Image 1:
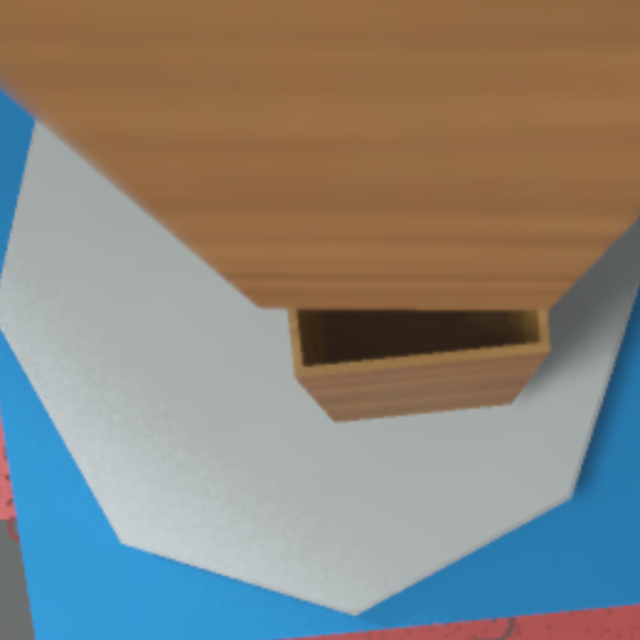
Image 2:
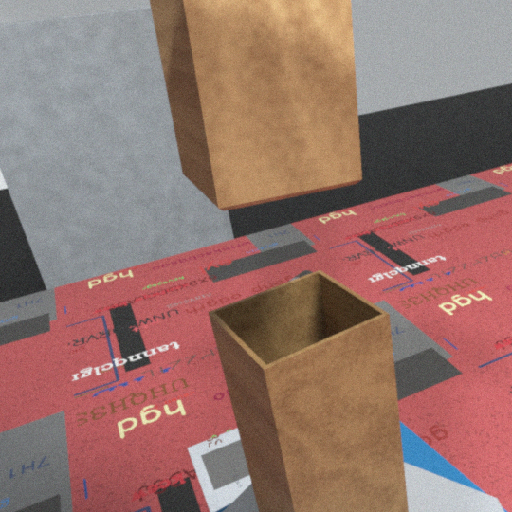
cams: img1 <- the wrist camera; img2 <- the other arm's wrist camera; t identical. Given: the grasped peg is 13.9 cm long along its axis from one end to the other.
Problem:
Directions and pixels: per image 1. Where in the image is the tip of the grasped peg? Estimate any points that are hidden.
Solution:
[404, 151]
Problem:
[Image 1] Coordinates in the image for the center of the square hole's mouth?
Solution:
[409, 226]
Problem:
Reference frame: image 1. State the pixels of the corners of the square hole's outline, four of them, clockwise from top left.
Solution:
[274, 106], [521, 79], [540, 342], [302, 367]
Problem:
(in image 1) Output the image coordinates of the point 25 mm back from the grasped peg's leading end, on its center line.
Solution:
[402, 103]
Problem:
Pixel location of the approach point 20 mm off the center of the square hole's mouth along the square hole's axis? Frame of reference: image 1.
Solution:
[408, 195]
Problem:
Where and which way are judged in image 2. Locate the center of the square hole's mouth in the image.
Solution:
[295, 312]
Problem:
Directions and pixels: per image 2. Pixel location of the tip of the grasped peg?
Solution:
[268, 181]
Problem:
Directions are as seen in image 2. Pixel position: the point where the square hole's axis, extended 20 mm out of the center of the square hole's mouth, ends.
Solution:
[284, 248]
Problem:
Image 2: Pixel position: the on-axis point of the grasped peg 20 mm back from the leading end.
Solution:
[258, 99]
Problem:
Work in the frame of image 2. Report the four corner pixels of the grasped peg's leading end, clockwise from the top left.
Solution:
[189, 178], [303, 158], [355, 184], [223, 211]
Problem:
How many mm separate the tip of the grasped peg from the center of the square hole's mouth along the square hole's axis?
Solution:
38.8 mm
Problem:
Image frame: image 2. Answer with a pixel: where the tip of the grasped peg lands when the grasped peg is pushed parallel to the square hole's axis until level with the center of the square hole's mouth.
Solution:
[292, 314]
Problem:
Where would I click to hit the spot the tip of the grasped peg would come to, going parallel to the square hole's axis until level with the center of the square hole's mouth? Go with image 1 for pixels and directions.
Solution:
[407, 219]
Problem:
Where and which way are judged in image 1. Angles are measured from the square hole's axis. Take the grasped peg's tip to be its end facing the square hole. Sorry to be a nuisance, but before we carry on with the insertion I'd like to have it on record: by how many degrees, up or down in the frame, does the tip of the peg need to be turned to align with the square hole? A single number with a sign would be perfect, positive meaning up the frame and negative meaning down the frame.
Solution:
-3°
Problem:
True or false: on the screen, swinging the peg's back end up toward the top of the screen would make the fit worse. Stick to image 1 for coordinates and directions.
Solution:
False
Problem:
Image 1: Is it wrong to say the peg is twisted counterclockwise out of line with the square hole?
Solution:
Yes
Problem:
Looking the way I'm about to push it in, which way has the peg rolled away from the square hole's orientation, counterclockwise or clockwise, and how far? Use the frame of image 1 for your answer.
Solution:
Clockwise, 6°.
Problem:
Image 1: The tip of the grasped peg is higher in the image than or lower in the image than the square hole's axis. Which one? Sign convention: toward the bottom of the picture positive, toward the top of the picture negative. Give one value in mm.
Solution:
-1.0
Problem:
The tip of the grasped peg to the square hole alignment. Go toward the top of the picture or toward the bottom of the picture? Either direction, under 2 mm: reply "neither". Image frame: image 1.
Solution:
neither
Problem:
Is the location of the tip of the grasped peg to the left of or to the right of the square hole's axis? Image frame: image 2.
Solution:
Left
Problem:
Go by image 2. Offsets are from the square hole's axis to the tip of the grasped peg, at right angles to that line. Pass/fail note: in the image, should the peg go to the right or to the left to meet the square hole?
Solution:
To the right
